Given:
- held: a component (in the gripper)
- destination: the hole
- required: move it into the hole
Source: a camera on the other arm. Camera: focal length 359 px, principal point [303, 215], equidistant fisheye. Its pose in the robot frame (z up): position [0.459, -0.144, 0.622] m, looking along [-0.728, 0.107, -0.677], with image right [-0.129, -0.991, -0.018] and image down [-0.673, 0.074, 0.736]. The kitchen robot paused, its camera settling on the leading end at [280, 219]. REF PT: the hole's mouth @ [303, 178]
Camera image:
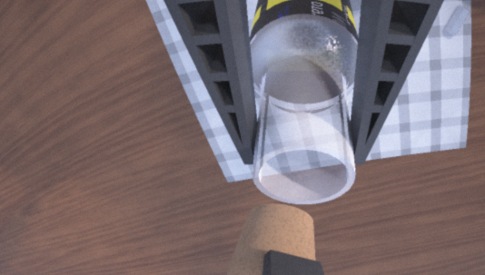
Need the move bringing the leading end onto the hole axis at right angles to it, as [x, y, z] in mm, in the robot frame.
[8.4, -8.7, 2.2]

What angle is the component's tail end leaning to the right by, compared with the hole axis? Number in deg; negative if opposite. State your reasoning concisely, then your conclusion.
Leading end at [280, 219]
10 mm back along its center line: [276, 247]
If it were straight, that would be at [279, 247]
The difference has a component of 3.4 px to the left
At about 3.19 px/mm, that's 3.4 / 3.19 = 1.1 mm
Its tail end leans asin(1.1 / 10) = 6° that way, so its leading end points to the right
Answer: -6

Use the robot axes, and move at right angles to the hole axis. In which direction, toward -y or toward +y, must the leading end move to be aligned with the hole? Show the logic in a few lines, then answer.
Move to the right ≈ 7.1 mm, along [-0.17, -0.99, -0.03]
Move further from the camera ≈ -10.0 mm, along [-0.96, 0.17, -0.24]
y: 7.1 × -0.99 + -10.0 × 0.17 = -8.7 mm
Answer: -y

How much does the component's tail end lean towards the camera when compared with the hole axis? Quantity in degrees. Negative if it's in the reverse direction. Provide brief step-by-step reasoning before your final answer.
If it were straight, the component would be seen about 62° from end-on
It's seen about 65° from end-on
Its tail end leans 65 - 62 = 3° further from the camera, so its leading end points nearer to the camera
Answer: -3

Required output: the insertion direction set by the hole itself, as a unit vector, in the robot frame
[0.24, -0.01, -0.97]

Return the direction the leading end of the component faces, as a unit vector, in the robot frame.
[0.26, -0.13, -0.96]

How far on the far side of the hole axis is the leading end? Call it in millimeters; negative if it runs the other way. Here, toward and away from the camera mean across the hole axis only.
10.0

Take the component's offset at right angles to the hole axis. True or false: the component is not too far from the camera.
False

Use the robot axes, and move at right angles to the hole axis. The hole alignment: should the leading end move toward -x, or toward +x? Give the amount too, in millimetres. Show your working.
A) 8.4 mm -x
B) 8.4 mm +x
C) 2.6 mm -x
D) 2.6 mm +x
Move to the right ≈ 7.1 mm, along [-0.17, -0.99, -0.03]
Move further from the camera ≈ -10.0 mm, along [-0.96, 0.17, -0.24]
x: 7.1 × -0.17 + -10.0 × -0.96 = 8.4 mm
Answer: B
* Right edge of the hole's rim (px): [348, 179]
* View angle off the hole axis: 55°
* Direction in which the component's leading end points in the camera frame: [0.11, -0.89, 0.45]
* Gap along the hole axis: 9.5 mm
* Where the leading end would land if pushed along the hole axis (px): [281, 194]
